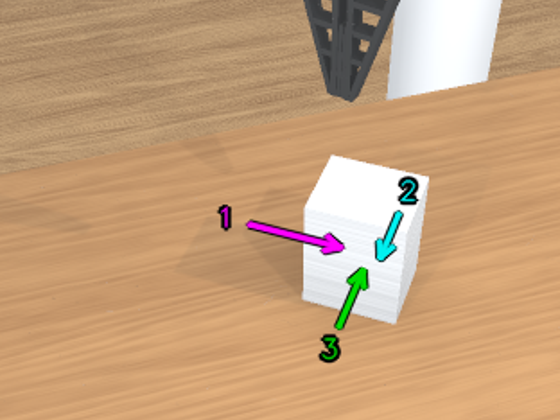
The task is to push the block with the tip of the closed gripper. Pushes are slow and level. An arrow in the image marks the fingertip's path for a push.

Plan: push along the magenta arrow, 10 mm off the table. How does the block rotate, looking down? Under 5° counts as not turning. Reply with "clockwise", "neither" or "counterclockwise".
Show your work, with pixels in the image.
The push goes from (250, 224) to (340, 247).
In the image, it goes mostly right.
The center of mass is at (363, 240). Projected to the push's height, it's at (361, 272).
The push's line passes above the center of mass.
Pushing right, above the center of mass, turns it clockwise.
Answer: clockwise
